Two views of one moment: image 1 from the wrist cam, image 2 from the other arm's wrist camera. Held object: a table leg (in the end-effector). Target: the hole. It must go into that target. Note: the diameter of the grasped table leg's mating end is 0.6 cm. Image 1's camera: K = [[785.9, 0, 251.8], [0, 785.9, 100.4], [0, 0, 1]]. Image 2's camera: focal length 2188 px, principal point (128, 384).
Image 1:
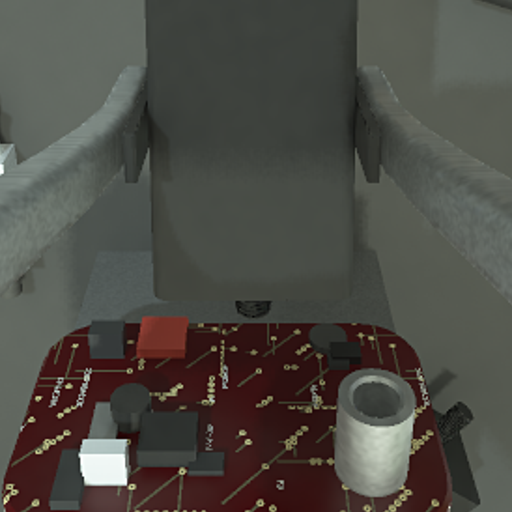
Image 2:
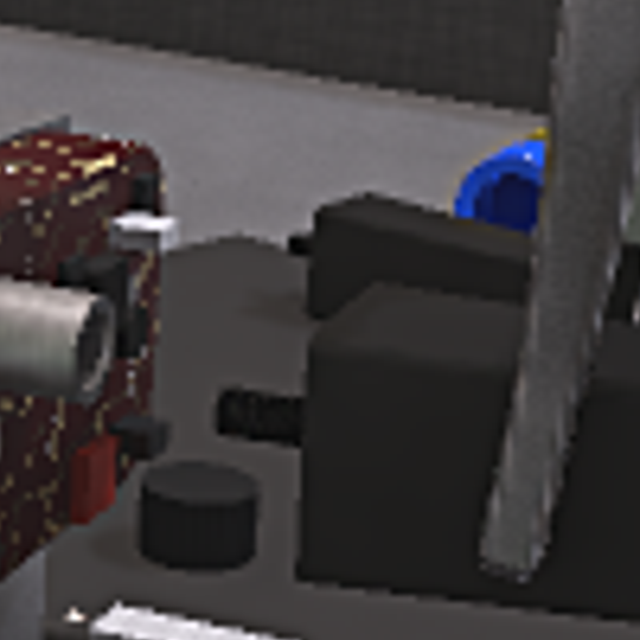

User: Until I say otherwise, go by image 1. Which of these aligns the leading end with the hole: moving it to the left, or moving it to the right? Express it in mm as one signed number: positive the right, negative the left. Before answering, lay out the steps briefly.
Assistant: Leading end at (253, 307), hole at (376, 396)
Gap along the axis ≈ 8.3 mm
Pushed straight in, it lands at (253, 347)
Its miss has a component of 125.1 px to the left
Scale that way ≈ 6.21 px/mm
Offset = 125.1 / 6.21 = 20.1 mm
Answer: 20.1
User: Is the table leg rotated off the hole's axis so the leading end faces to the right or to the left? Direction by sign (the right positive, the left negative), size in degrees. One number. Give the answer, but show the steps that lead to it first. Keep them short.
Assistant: Leading end at (253, 307)
50 mm back along its center line: (251, 21)
If it were straight, that would be at (253, 16)
The difference has a component of 0.7 px to the left
At about 7.34 px/mm, that's 0.7 / 7.34 = 0.1 mm
Its tail end leans asin(0.1 / 50) = 0° that way
Answer: 0
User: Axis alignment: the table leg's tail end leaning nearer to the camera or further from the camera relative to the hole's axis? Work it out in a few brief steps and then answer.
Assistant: Leading end at (253, 307)
50 mm back along its center line: (251, 21)
If it were straight, that would be at (253, 16)
The difference has a component of 4.8 px nearer to the camera
At about 2.49 px/mm, that's 4.8 / 2.49 = 1.9 mm
Its tail end leans asin(1.9 / 50) = 2° that way, so its leading end points further from the camera
Answer: Nearer
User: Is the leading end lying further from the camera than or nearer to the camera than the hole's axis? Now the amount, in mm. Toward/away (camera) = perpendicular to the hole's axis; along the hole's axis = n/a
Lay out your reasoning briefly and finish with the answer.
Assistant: Image 1: leading end at (253, 307), hole at (376, 396)
Image 2: leading end at (221, 411), hole at (95, 350)
Let g be the gap along the axis, d the offset away from image 1's camera, and s the offset to the right in image 1
s ≈ -20.1 mm
In image 1 it looks 10.6 mm out along the axis: 0.71 g + 0.7 d + 0.08 s = 10.6
In image 2 it looks 4.3 mm across the axis (down is positive): 0.98 d + 0.22 s = 4.3
Solving: g = 8.4 mm, d = 8.9 mm
Answer: 8.9 mm further
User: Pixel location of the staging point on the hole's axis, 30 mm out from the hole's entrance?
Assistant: (391, 235)
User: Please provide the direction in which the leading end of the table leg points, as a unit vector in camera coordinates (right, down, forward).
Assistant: [0.01, 0.89, 0.45]
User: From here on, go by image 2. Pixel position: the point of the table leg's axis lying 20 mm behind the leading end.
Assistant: (390, 435)
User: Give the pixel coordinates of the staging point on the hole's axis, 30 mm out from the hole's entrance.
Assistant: (365, 398)
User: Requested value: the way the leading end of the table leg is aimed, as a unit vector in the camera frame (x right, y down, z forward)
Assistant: [-0.93, -0.13, 0.35]
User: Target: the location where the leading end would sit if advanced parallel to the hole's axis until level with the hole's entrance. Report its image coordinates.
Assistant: (154, 398)
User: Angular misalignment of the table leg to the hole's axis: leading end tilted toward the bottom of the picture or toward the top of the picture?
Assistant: Down
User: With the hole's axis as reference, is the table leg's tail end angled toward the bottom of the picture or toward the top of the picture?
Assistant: Up
